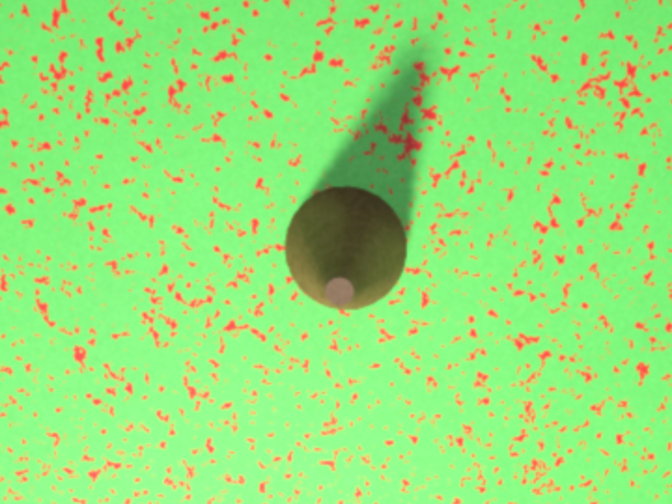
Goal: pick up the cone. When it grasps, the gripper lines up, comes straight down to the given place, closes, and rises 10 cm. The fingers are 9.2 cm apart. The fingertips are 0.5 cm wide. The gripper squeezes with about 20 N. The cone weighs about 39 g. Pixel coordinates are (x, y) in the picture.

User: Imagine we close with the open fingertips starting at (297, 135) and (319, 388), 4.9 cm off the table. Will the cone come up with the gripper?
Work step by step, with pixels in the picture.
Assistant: Way in: clear.
The fingers overlap it by 0.9 cm from their tips.
They only catch its edge, so the first finger pushes it aside.
Answer: No.
